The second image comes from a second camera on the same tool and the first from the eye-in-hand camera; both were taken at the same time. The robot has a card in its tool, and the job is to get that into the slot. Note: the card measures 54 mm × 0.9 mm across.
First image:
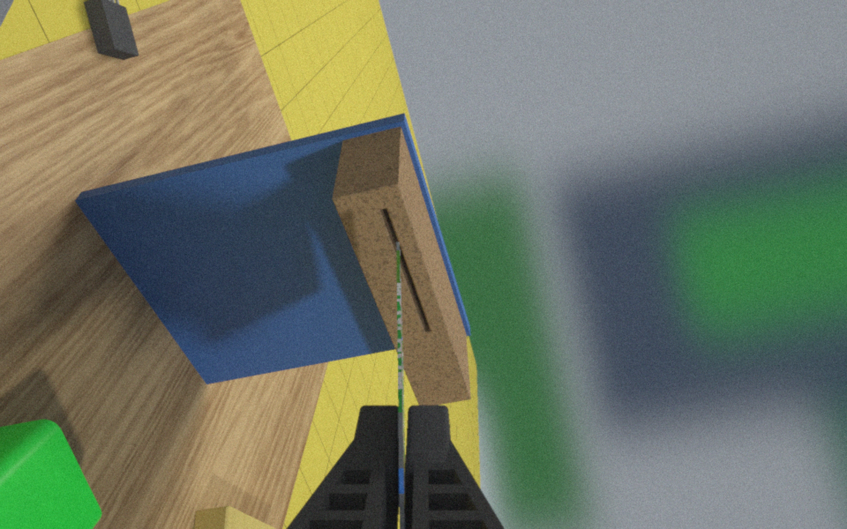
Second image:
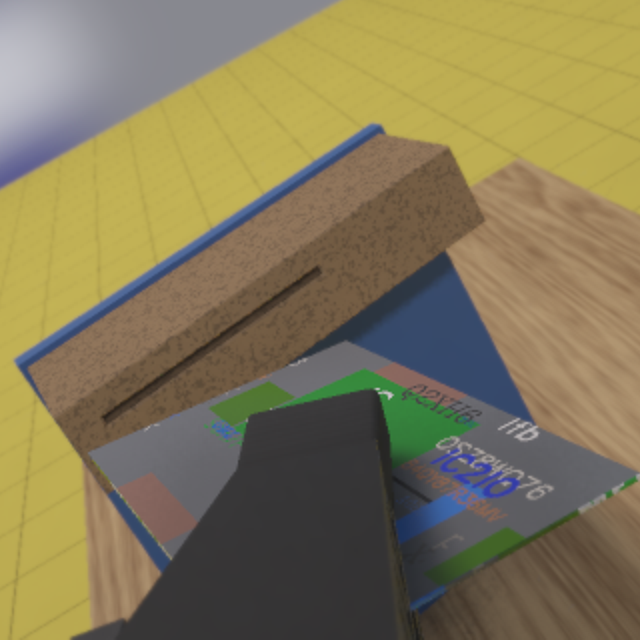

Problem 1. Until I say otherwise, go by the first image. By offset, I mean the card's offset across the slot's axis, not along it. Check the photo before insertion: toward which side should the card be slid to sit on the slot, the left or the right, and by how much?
The right, 1.9 mm

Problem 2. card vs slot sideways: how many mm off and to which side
1.9 mm, left

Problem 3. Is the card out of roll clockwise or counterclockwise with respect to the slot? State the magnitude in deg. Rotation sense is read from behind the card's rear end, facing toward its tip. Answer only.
clockwise, 15 degrees

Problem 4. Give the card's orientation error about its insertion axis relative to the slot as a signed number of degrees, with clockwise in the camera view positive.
15°

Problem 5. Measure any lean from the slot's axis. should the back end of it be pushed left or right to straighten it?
left

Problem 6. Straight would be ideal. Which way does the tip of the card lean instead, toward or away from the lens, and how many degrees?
Toward the lens, 3°

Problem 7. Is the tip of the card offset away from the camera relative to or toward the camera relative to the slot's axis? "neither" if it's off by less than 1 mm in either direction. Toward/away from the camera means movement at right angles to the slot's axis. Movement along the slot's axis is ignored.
toward

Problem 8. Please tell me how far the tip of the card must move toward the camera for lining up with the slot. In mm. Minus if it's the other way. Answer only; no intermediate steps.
-6.7
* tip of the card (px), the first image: (400, 310)
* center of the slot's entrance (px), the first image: (407, 275)
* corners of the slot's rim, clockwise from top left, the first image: (380, 211), (386, 210), (430, 331), (424, 332)
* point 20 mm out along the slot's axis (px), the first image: (406, 317)
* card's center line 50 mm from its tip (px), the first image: (402, 458)
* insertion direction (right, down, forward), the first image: [0.00, -0.63, 0.77]
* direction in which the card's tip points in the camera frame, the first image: [-0.04, -0.67, 0.74]
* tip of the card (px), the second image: (224, 395)
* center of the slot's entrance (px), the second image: (217, 343)
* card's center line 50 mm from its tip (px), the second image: (340, 477)
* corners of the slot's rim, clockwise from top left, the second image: (103, 416), (317, 267), (322, 275), (109, 424)
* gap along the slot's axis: 23.7 mm
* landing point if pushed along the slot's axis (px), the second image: (189, 361)
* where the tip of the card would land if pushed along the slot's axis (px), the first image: (401, 260)

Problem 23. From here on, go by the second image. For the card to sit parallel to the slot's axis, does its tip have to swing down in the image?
no

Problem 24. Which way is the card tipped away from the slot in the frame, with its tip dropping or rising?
dropping
